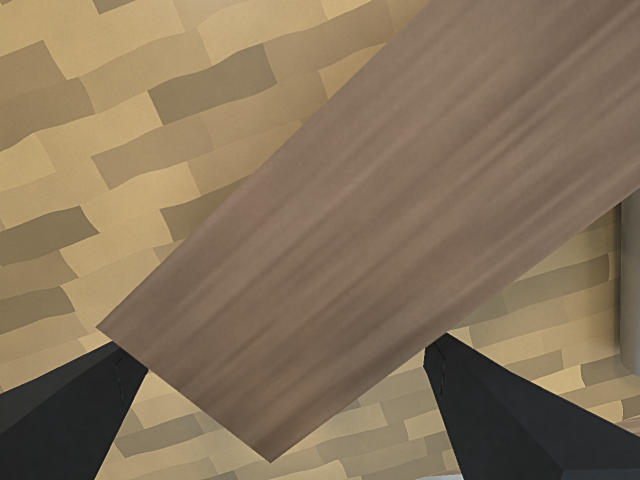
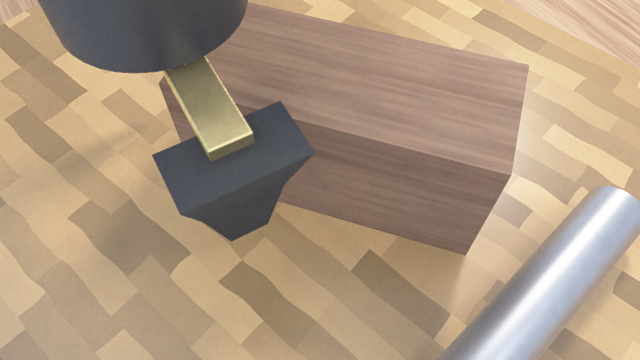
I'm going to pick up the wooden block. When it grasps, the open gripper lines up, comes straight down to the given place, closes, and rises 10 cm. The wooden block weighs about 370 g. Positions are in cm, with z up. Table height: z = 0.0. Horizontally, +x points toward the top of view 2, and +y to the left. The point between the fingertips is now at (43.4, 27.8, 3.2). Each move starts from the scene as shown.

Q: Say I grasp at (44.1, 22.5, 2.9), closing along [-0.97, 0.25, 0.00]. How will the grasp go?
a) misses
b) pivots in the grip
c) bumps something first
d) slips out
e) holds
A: e

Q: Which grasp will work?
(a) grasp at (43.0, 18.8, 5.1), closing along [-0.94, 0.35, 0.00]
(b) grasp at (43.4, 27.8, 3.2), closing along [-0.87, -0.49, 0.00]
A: (a)

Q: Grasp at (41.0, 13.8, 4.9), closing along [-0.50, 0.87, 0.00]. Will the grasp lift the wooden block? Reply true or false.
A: false

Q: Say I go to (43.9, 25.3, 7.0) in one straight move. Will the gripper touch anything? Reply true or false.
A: false

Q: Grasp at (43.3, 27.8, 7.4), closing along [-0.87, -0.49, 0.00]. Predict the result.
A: The fingers miss it, and close on air.

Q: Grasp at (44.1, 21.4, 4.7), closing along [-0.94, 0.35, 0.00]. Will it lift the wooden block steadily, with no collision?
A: Yes

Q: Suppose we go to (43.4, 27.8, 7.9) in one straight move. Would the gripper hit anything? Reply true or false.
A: false

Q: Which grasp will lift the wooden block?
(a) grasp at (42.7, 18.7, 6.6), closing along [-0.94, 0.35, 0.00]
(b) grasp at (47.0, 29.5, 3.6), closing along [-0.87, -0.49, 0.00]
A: (a)

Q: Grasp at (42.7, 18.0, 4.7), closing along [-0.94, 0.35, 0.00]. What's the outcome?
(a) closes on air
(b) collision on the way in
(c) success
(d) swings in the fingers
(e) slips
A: c

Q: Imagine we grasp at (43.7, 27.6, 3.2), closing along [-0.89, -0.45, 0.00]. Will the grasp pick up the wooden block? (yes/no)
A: no

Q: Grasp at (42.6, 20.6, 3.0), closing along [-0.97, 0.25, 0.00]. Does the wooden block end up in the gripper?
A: Yes
